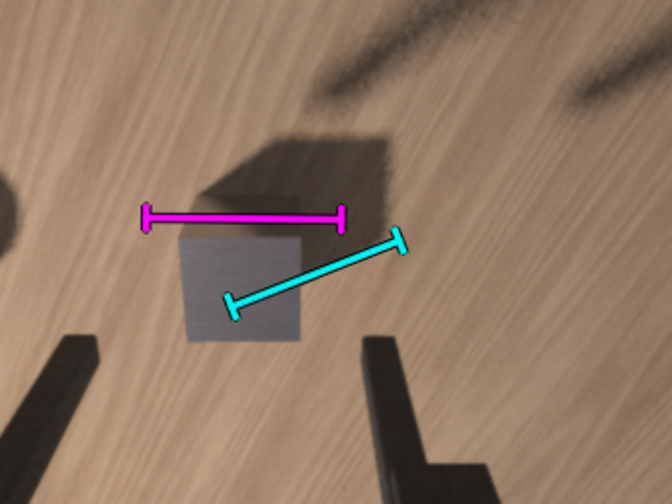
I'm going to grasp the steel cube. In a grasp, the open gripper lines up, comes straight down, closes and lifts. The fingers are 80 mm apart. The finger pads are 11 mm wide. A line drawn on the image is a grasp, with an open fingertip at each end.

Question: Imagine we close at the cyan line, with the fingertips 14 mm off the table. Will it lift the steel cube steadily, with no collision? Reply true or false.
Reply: false
